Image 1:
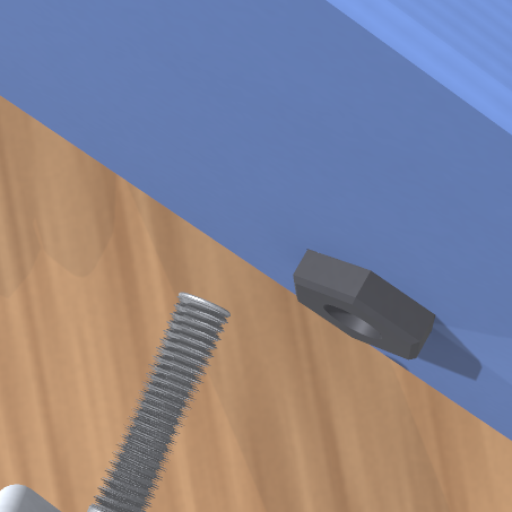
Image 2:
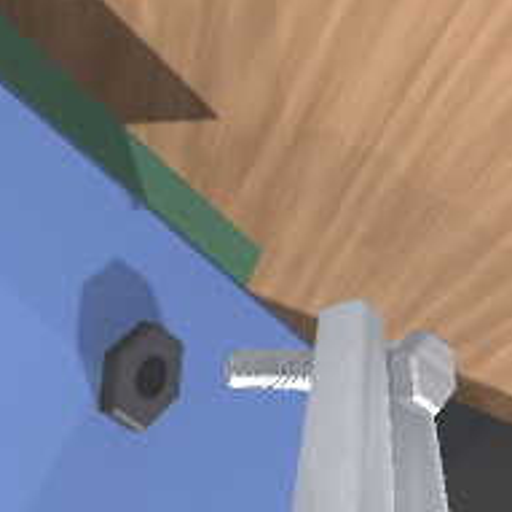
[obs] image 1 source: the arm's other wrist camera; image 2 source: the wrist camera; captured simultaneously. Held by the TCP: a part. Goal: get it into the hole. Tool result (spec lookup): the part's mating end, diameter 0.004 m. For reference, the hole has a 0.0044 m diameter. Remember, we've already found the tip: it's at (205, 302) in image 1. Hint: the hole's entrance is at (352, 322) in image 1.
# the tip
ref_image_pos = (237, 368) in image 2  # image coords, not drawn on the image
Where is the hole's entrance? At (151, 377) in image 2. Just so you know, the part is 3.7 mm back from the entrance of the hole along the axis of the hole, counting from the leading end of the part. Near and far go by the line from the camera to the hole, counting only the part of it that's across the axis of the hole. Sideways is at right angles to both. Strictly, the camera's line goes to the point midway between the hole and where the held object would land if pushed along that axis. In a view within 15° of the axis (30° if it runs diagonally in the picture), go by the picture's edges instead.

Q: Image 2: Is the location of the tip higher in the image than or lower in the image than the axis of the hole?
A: higher
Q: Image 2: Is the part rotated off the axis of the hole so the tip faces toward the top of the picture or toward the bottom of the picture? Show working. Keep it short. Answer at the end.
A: Tip at (237, 368)
20 mm back along its center line: (365, 370)
If it were straight, that would be at (380, 385)
The difference has a component of 13.1 px toward the top of the picture
At about 11.26 px/mm, that's 13.1 / 11.26 = 1.2 mm
Its back end leans asin(1.2 / 20) = 3° that way, so its tip points toward the bottom of the picture
Answer: down
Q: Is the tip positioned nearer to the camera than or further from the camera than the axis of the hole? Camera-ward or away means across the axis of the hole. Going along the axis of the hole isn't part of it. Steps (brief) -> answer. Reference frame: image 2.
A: Image 2: tip at (237, 368), hole at (151, 377)
Image 1: tip at (205, 302), hole at (352, 322)
Let g be the gap along the axis, d the offset away from image 2's camera, and s the offset downward in image 2
s ≈ -1.9 mm
In image 2 it looks 9.1 mm out along the axis: 0.68 g + 0.73 d + 0.01 s = 9.1
In image 1 it looks 3.8 mm out along the axis: 0.98 g - 0.02 d - 0.2 s = 3.8
Solving: g = 3.7 mm, d = 9.1 mm
Answer: further
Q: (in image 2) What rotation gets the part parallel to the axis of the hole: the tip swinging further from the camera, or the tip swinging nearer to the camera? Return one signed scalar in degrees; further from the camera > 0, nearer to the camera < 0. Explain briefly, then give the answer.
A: Tip at (237, 368)
20 mm back along its center line: (365, 370)
If it were straight, that would be at (380, 385)
The difference has a component of 15.6 px nearer to the camera
At about 5.72 px/mm, that's 15.6 / 5.72 = 2.7 mm
Its back end leans asin(2.7 / 20) = 8° that way, so its tip points further from the camera
Answer: -8
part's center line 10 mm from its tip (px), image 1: (149, 437)
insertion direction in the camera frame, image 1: [0.52, -0.83, 0.17]
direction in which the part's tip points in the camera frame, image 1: [0.40, -0.91, 0.14]
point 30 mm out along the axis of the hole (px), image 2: (377, 408)
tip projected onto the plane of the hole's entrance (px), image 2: (214, 365)
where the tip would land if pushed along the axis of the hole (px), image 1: (231, 257)
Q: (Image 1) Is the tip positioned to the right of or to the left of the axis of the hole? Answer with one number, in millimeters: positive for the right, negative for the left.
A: -9.2
